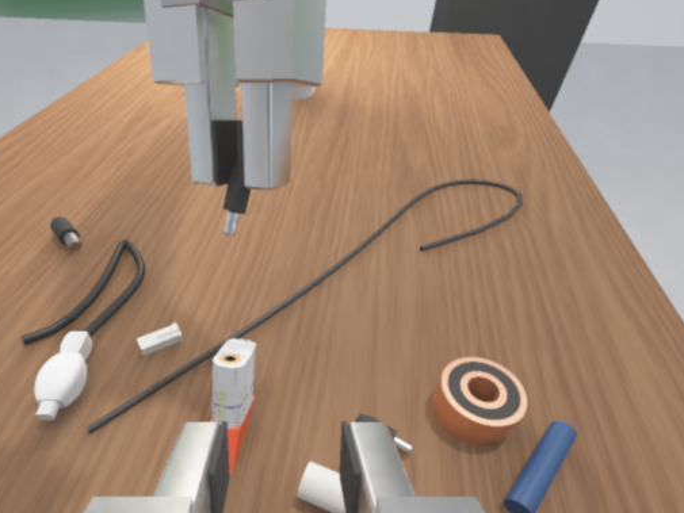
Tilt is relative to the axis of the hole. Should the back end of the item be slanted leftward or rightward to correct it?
It should be slanted leftward.
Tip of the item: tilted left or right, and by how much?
Left by 10°
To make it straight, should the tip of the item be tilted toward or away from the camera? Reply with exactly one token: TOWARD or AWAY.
AWAY
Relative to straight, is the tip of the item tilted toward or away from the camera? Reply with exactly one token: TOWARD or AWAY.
TOWARD
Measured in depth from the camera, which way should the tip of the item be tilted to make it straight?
Away from the camera
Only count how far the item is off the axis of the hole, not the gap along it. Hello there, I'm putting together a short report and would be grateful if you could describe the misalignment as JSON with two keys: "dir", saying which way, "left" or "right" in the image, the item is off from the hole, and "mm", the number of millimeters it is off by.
{"dir": "left", "mm": 2.9}
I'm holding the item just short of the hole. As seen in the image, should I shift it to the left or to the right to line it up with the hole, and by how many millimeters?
To the right, 2.9 mm
